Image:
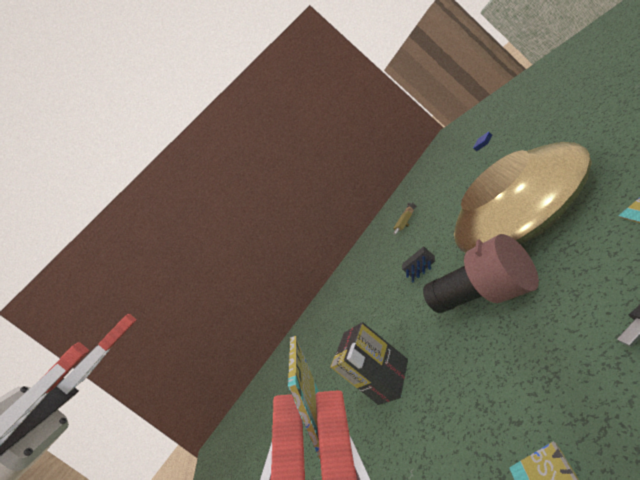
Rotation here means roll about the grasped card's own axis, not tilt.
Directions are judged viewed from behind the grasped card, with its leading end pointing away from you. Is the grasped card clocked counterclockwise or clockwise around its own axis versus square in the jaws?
counterclockwise
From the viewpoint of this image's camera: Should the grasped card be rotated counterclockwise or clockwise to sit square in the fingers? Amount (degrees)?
clockwise, 17.9°
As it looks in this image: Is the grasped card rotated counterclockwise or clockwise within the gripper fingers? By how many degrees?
counterclockwise, 17.9°
